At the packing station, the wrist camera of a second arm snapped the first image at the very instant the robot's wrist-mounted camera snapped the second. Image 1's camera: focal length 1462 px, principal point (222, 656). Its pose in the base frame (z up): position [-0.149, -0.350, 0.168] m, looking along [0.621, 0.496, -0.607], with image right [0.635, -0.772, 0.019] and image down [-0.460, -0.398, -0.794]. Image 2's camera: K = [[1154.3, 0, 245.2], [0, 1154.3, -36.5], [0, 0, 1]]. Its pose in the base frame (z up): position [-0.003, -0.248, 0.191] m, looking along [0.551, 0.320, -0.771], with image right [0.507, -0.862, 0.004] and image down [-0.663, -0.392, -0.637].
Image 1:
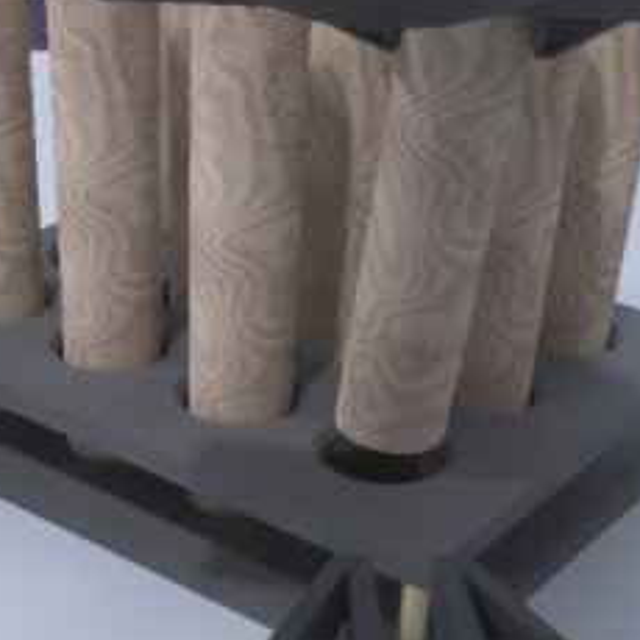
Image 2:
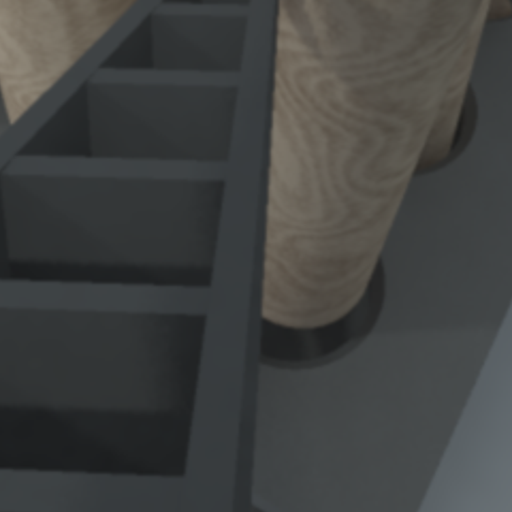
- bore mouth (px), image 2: (292, 277)
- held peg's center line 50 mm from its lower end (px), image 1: (440, 168)
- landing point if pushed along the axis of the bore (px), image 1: (387, 445)
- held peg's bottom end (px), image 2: (298, 257)
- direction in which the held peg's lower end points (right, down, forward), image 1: [-0.10, 0.78, 0.62]
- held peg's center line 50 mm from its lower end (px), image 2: (354, 63)
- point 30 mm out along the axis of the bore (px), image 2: (301, 178)

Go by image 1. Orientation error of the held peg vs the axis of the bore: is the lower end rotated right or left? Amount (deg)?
left, 5°

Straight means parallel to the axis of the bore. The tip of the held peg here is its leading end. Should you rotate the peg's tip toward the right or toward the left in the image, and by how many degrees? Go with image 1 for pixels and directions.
Toward the right, 5°
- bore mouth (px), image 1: (383, 448)
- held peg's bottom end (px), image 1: (389, 425)
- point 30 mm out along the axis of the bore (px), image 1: (397, 301)

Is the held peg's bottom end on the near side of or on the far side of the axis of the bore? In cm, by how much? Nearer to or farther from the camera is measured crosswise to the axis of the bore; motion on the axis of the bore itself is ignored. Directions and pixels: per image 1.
far side, 0.11 cm

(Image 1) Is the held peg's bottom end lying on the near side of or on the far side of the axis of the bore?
far side
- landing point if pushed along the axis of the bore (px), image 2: (297, 270)
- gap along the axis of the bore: 0.44 cm
